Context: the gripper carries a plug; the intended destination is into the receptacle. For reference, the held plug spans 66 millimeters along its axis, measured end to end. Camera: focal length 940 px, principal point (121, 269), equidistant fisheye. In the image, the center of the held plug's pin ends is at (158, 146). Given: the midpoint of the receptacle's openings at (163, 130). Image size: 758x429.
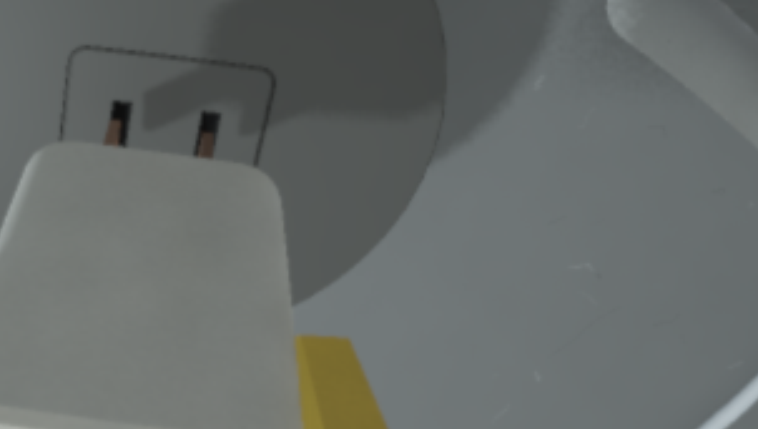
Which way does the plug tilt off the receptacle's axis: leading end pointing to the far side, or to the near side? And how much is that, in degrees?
4 degrees to the far side

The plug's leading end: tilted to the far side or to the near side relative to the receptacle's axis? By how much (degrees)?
4 degrees to the far side

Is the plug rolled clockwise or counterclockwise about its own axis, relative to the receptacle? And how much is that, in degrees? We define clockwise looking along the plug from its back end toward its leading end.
2 degrees counterclockwise

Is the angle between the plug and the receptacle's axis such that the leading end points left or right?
right

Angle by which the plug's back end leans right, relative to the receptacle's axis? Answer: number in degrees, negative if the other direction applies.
-5

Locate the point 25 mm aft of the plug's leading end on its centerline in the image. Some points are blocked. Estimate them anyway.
(145, 240)

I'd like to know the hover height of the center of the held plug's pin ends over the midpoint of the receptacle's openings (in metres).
0.0053

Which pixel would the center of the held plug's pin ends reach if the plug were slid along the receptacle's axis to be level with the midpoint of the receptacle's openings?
(157, 127)

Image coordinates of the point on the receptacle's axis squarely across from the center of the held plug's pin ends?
(164, 148)
